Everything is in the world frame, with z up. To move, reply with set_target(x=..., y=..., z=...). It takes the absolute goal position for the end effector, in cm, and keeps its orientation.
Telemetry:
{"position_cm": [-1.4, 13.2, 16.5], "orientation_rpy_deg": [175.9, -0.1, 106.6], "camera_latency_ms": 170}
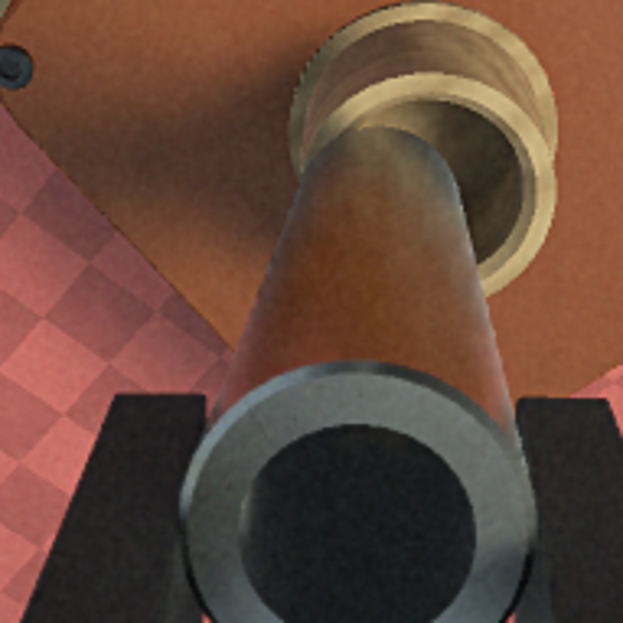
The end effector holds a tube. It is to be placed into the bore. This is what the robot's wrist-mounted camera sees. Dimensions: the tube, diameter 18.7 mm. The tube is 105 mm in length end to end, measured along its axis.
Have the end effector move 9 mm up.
set_target(x=-1.4, y=13.2, z=17.4)
